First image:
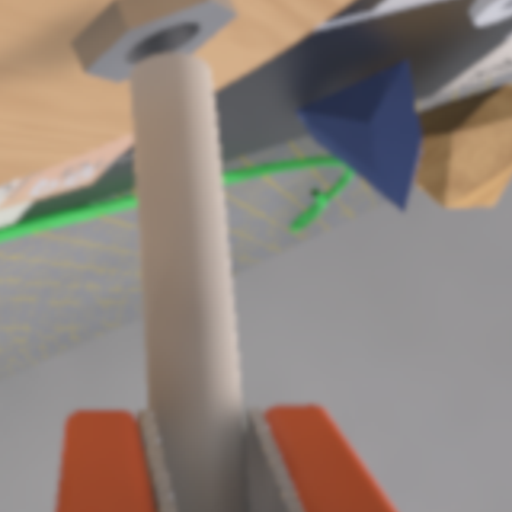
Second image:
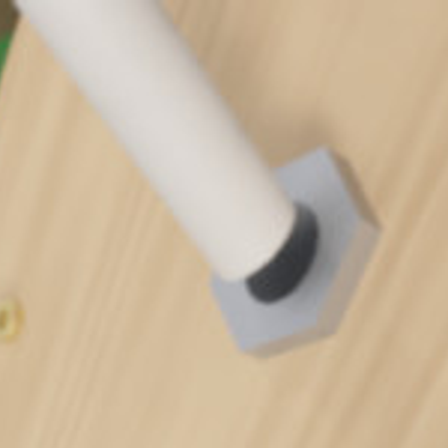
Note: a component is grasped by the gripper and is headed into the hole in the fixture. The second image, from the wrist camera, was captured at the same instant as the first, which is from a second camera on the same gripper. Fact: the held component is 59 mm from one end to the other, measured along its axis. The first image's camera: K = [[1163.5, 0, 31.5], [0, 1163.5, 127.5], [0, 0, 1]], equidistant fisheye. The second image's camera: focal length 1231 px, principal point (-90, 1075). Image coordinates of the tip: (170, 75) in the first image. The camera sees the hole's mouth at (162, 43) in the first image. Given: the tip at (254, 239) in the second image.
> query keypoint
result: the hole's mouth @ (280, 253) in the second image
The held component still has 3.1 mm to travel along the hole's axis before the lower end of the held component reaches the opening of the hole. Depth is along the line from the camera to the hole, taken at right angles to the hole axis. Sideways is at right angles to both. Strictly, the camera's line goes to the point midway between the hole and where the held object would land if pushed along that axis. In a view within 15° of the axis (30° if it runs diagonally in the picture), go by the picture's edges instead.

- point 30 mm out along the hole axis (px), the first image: (301, 349)
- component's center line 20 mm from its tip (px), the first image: (186, 281)
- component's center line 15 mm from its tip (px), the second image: (153, 94)
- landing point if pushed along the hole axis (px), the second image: (276, 249)
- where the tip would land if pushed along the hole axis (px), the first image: (156, 46)

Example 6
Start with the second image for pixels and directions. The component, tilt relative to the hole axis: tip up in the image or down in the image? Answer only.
down

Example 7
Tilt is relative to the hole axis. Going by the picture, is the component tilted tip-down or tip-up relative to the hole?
tip-down

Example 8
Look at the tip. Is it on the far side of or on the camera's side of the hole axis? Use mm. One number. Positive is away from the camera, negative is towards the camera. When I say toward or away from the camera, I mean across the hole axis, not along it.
0.6

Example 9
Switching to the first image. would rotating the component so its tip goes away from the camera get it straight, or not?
no
